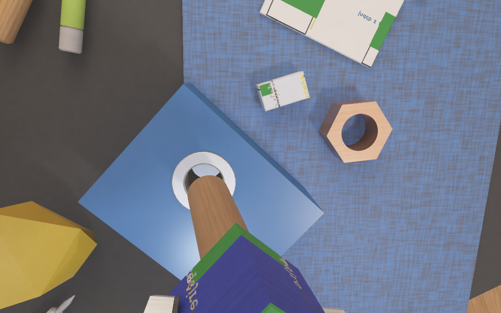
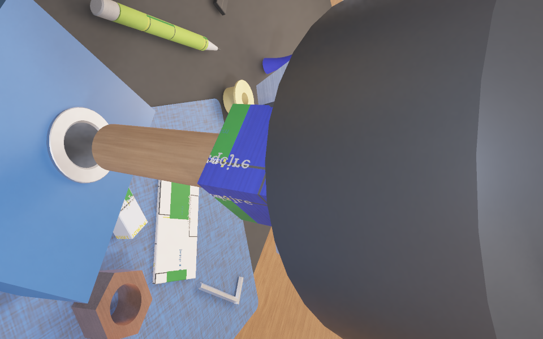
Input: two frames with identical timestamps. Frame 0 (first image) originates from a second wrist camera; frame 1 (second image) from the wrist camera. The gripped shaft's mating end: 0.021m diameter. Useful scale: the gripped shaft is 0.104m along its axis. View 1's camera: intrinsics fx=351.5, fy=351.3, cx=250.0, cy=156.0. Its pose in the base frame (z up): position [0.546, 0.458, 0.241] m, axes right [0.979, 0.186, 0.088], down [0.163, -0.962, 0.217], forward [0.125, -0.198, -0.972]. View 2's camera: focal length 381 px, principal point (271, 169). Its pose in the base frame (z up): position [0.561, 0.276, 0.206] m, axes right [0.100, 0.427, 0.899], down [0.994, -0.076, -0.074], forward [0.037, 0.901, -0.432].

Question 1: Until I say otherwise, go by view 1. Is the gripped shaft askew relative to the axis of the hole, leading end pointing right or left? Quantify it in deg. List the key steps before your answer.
Leading end at (208, 194)
50 mm back along its center line: (226, 249)
If it were straight, that would be at (204, 237)
The difference has a component of 24.2 px right
At about 2.66 px/mm, that's 24.2 / 2.66 = 9.1 mm
Its tail end leans asin(9.1 / 50) = 10° that way, so its leading end points left
Answer: left, 10 degrees

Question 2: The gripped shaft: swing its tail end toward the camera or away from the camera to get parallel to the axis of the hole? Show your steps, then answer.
Leading end at (208, 194)
50 mm back along its center line: (226, 249)
If it were straight, that would be at (204, 237)
The difference has a component of 11.5 px away from the camera
At about 2.46 px/mm, that's 11.5 / 2.46 = 4.7 mm
Its tail end leans asin(4.7 / 50) = 5° that way, so its leading end points toward the camera
Answer: toward

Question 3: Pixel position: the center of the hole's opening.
(204, 183)

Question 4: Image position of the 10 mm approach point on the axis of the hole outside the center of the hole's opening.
(203, 188)

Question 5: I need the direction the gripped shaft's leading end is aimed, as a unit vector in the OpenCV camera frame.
[-0.25, -0.32, 0.91]

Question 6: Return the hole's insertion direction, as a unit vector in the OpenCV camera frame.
[-0.09, -0.22, 0.97]

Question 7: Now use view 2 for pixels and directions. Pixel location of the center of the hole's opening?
(86, 145)

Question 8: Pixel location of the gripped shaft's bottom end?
(113, 147)

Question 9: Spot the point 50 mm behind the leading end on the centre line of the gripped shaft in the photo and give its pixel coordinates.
(199, 159)

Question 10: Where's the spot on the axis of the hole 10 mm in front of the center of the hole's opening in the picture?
(101, 142)

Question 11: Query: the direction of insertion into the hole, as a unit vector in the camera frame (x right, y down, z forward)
[-0.90, 0.07, 0.43]

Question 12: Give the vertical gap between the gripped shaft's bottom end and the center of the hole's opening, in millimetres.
17.1 mm

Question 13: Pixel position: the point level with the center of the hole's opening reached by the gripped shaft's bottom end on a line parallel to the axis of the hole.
(86, 151)

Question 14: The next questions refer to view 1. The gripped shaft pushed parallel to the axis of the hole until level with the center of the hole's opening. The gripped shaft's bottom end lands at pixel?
(209, 184)
